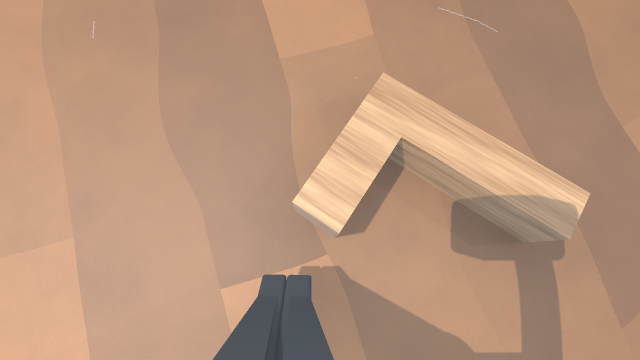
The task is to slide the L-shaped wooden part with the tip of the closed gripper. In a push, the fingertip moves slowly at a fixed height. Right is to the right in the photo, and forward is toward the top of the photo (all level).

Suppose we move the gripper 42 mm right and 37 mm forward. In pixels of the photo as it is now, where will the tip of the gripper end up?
[392, 191]

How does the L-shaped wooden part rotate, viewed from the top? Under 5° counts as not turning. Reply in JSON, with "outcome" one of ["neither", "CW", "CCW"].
{"outcome": "neither"}
